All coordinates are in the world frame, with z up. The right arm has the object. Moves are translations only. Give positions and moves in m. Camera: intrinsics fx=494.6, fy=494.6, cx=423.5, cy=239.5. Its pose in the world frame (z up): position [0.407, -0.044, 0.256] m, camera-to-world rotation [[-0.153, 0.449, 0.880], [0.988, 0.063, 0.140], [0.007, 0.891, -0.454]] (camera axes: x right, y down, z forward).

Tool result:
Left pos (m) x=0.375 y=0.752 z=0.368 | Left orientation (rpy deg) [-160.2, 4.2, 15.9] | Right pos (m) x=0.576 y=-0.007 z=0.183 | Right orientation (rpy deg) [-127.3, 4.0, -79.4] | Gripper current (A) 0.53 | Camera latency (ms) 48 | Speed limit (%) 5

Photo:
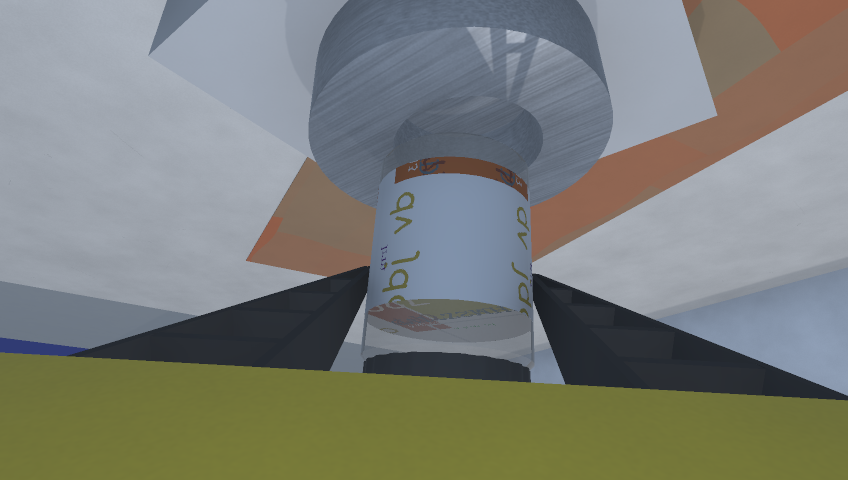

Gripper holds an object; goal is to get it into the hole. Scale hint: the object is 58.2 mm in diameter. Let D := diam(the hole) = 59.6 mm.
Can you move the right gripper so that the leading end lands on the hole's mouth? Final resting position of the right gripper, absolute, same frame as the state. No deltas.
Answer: x=0.572 y=-0.002 z=0.174
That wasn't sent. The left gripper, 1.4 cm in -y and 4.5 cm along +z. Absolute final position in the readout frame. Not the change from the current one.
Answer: x=0.375 y=0.738 z=0.413
